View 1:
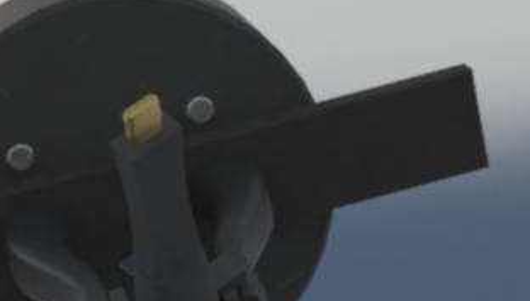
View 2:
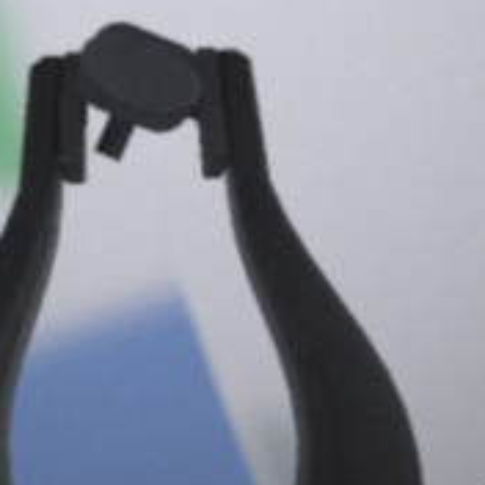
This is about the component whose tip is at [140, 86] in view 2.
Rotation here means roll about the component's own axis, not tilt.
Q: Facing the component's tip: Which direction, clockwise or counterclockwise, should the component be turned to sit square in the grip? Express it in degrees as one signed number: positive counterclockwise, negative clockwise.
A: -25
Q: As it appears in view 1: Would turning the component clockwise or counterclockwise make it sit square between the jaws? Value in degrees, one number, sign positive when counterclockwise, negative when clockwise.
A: -25
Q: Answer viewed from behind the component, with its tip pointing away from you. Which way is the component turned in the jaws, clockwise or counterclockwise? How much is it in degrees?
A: clockwise, 25°
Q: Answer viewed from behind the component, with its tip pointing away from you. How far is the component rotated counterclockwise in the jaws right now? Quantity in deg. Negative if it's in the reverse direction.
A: -25
